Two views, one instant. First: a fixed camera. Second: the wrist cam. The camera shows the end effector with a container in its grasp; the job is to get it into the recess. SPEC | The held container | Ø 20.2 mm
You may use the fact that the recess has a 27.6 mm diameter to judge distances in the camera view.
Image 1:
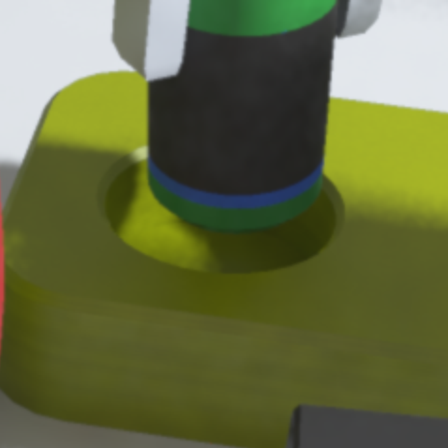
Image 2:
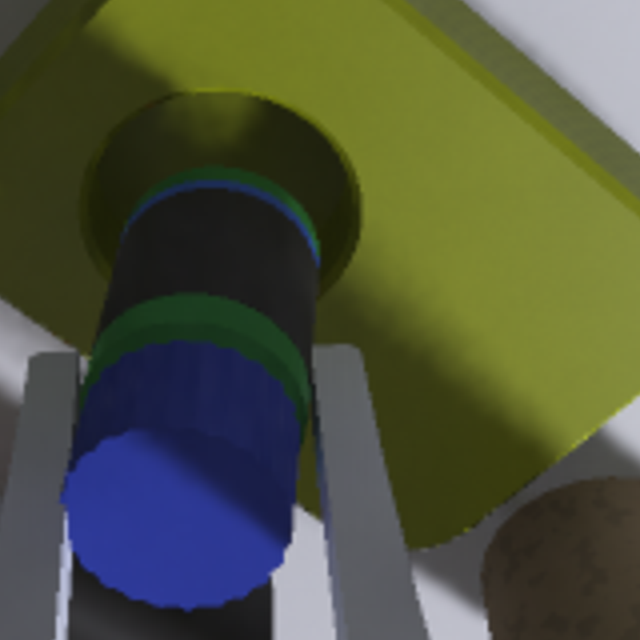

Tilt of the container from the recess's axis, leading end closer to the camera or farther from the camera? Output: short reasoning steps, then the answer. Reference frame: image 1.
If it were straight, the container would be seen about 59° from end-on
It's seen about 57° from end-on
Its tail end leans 59 - 57 = 2° closer to the camera, so its leading end points farther from the camera
So: Farther
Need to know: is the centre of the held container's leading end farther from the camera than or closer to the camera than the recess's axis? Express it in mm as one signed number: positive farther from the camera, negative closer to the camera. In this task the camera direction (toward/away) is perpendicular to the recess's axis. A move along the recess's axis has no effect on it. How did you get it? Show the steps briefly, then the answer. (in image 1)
Image 1: leading end at (233, 193), recess at (221, 201)
Image 2: leading end at (221, 243), recess at (220, 215)
Let g be the gap along the axis, d the offset away from image 1's camera, and s the offset to the right in image 1
s ≈ 1.4 mm
In image 1 it looks 1.1 mm out along the axis: 0.85 g + 0.52 d = 1.1
In image 2 it looks 2.9 mm out along the axis: 0.51 g - 0.71 d + 0.5 s = 2.9
Solving: g = 2.2 mm, d = -1.5 mm
So: -1.5
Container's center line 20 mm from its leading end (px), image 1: (241, 33)
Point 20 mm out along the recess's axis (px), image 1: (238, 42)
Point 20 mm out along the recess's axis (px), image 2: (216, 323)
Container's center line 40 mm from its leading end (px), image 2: (180, 492)
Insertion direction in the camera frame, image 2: [0.03, -0.52, 0.86]
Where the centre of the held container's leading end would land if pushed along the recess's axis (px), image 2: (222, 232)
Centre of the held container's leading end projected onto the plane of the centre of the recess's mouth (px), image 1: (232, 210)
